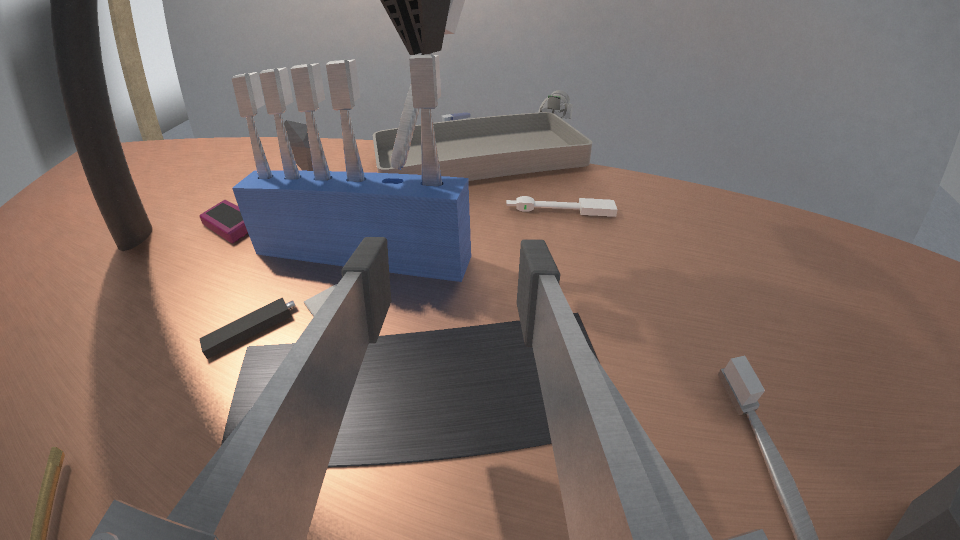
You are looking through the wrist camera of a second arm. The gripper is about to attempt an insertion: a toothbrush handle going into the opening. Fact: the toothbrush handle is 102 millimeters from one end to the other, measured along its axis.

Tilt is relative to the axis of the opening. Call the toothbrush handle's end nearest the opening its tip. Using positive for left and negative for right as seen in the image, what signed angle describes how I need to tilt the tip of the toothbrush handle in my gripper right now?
-21°

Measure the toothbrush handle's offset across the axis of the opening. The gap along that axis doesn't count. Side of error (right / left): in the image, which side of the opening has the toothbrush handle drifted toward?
Right

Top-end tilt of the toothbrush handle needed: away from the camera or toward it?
The top end needs tilting 20° toward the camera.
